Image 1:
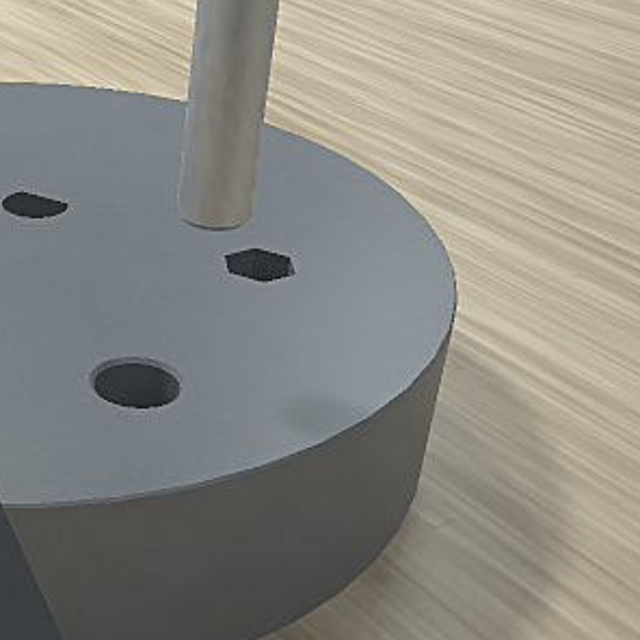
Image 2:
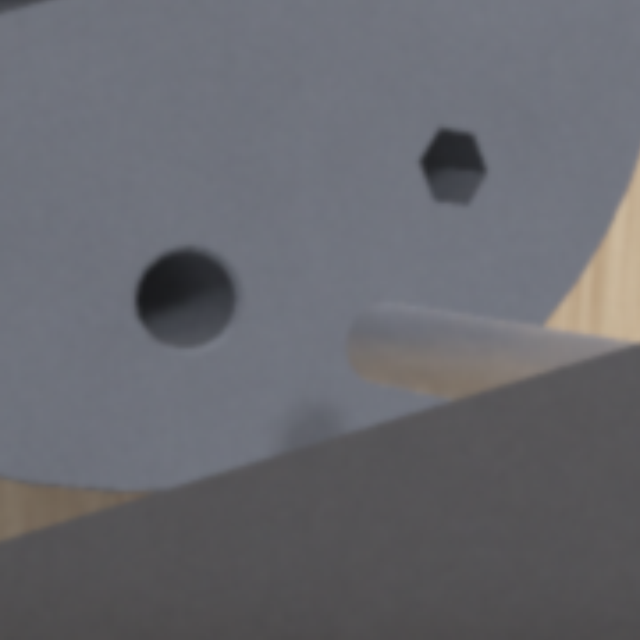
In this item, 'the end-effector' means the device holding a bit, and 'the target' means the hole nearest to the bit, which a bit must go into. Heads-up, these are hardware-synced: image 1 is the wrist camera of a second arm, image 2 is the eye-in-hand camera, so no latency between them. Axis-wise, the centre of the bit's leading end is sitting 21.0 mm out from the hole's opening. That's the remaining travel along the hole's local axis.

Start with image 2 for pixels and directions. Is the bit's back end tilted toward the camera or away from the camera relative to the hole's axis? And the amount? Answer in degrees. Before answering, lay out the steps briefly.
Leading end at x=377, y=341
20 mm back along its center line: x=513, y=366
If it were straight, that would be at x=509, y=370
The difference has a component of 3.7 px away from the camera
At about 8.04 px/mm, that's 3.7 / 8.04 = 0.5 mm
Its back end leans asin(0.5 / 20) = 1° that way, so its leading end points toward the camera
=> Away, 1°
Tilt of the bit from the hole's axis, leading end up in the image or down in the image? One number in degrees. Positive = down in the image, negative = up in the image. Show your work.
Leading end at x=377, y=341
20 mm back along its center line: x=513, y=366
If it were straight, that would be at x=509, y=370
The difference has a component of 3.9 px up in the image
At about 10.4 px/mm, that's 3.9 / 10.4 = 0.4 mm
Its back end leans asin(0.4 / 20) = 1° that way, so its leading end points down in the image
=> +1
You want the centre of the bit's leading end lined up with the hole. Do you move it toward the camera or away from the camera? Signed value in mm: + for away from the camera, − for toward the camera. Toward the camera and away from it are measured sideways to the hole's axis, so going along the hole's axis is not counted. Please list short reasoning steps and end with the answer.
Image 2: leading end at x=377, y=341, hole at x=190, y=300
Image 1: leading end at x=212, y=219, hole at x=137, y=381
Let g be the gap along the axis, d the offset away from image 2's camera, and s the offset downward in image 2
s ≈ 0.1 mm
In image 2 it looks 17.2 mm out along the axis: 0.49 g + 0.87 d = 17.2
In image 1 it looks 19.5 mm out along the axis: 0.85 g + 0.22 d - 0.49 s = 19.5
Solving: g = 20.9 mm, d = 8.0 mm
=> -8.0
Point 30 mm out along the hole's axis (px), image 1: x=154, y=153
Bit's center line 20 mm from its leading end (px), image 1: x=232, y=48
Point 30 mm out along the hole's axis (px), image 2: x=365, y=338
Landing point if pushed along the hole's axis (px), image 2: x=259, y=316
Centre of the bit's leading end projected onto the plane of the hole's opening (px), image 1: x=197, y=372
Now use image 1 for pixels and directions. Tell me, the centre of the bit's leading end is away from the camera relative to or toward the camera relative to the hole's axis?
Away
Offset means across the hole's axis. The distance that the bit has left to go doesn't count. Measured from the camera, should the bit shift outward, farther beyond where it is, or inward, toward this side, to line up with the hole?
Inward
